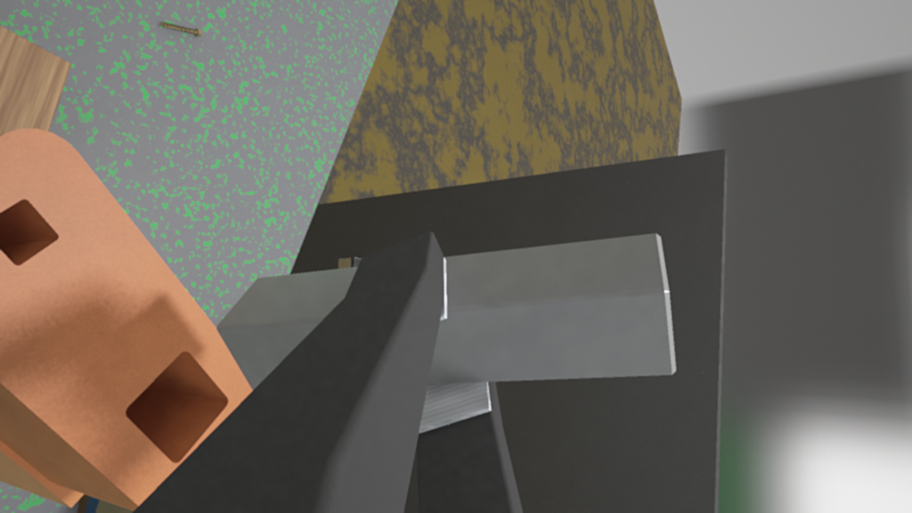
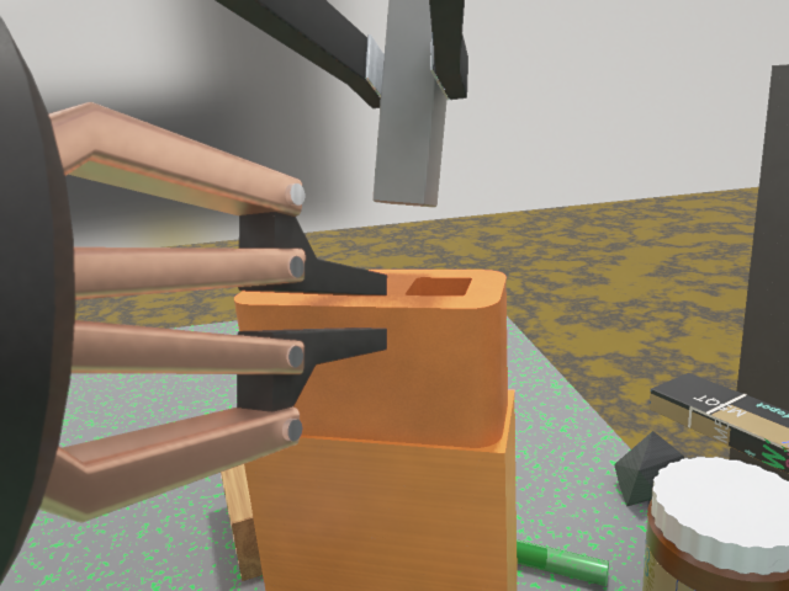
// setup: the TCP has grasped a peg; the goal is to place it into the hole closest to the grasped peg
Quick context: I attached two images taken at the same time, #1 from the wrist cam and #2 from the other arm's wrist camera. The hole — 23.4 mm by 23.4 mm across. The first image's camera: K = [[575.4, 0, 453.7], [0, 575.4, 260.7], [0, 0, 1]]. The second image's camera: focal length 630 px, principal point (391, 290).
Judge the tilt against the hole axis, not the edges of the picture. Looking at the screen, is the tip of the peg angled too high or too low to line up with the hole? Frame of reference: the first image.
Too low
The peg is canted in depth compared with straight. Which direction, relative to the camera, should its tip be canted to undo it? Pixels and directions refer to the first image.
Away from the camera
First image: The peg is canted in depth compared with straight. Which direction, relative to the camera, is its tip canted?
Toward the camera
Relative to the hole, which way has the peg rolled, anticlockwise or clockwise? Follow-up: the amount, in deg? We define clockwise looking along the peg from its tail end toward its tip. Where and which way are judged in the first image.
Clockwise, 4.0°
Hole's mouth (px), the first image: (181, 406)
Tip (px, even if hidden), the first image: (254, 333)
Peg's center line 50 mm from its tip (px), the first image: (431, 319)
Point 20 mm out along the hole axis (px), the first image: (225, 413)
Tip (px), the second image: (405, 204)
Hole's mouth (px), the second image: (439, 286)
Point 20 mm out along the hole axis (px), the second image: (436, 236)
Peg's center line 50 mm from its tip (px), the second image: (416, 78)
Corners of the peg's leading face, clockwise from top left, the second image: (374, 202), (422, 205), (435, 207), (390, 204)
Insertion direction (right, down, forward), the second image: [0.07, 0.95, 0.31]
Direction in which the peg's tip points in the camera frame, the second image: [-0.08, 0.99, 0.12]
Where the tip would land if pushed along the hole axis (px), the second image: (410, 274)
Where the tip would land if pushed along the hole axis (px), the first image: (186, 331)
